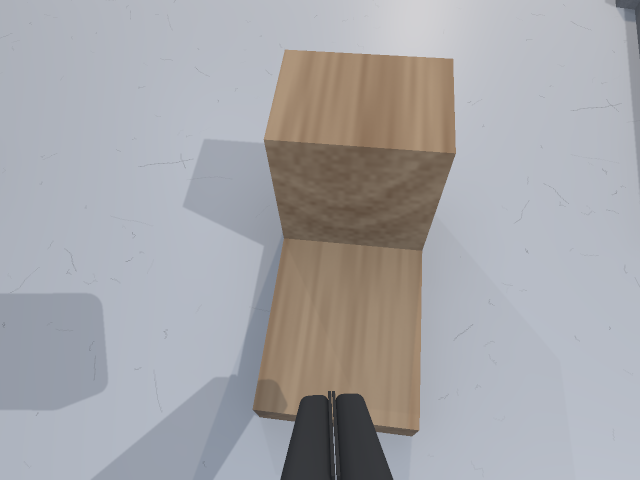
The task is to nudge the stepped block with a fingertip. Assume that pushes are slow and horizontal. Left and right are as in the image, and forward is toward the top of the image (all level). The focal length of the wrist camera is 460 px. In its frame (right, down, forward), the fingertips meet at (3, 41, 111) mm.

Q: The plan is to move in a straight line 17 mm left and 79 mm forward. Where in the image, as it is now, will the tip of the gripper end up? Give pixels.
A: (276, 156)

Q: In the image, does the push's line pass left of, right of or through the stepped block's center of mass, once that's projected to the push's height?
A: Left of it

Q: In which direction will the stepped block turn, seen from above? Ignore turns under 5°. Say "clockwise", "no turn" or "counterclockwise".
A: clockwise

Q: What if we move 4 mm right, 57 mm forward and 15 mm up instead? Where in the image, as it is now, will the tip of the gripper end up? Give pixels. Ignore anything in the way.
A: (343, 181)

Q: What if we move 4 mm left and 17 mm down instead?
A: (318, 419)

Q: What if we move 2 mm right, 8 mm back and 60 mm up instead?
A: (345, 391)
